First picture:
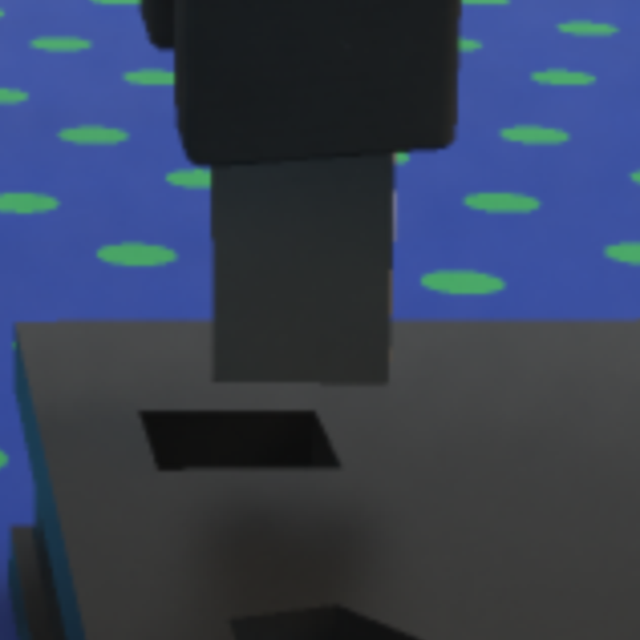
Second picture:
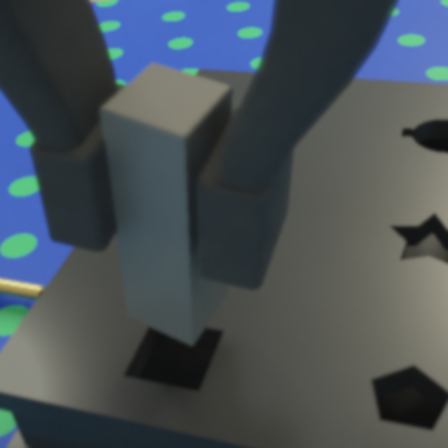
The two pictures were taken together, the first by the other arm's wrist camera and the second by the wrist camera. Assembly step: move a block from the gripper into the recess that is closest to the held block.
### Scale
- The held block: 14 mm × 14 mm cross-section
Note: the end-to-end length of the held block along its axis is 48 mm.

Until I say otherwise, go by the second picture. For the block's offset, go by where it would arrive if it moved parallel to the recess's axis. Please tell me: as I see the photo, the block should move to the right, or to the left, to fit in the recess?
To the left

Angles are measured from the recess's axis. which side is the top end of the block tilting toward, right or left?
right

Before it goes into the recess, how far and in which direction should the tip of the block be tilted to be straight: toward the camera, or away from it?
7.3° toward the camera

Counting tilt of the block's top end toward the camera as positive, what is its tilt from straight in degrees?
7.3°

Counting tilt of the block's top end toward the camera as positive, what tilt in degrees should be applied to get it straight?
-7.3°

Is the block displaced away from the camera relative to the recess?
Yes

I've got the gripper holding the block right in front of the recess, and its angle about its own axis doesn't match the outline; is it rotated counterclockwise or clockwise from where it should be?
It's rotated 10.8° clockwise from where it should be.

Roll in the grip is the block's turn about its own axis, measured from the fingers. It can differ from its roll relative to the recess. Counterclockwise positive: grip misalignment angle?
-10.8°

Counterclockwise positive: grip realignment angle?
+10.8°

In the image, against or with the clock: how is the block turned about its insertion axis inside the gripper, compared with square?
with the clock
